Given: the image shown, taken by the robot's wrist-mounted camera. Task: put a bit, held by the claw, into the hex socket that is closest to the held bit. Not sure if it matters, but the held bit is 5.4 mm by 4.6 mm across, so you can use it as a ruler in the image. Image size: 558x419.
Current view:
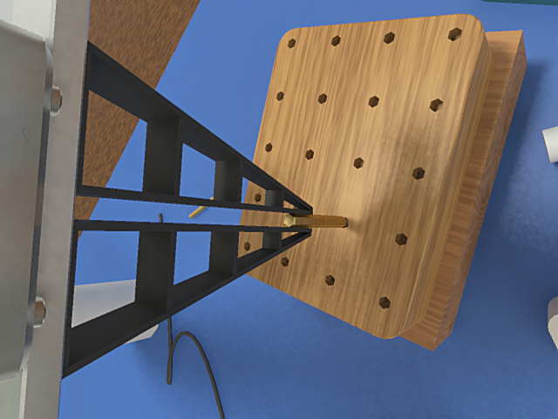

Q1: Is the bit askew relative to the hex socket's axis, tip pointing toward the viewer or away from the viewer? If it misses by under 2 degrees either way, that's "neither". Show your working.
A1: If it were straight, the bit would be seen about 27° from end-on
It's seen about 24° from end-on
Its back end leans 27 - 24 = 3° toward the viewer, so its tip points away from the viewer
Answer: away

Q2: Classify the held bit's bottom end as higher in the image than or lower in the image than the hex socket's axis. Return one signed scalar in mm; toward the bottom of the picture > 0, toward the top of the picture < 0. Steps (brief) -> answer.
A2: Tip at (341, 221), hex socket at (344, 222)
Gap along the axis ≈ 3.5 mm
Pushed straight in, it lands at (345, 222)
Its miss has a component of 0.6 px toward the top of the picture
Scale that way ≈ 2.1 px/mm
Offset = 0.6 / 2.1 = 0.3 mm
Answer: -0.3
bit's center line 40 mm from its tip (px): (298, 220)
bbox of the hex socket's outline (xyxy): [338, 217, 349, 228]
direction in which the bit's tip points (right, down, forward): [0.55, 0.04, 0.83]
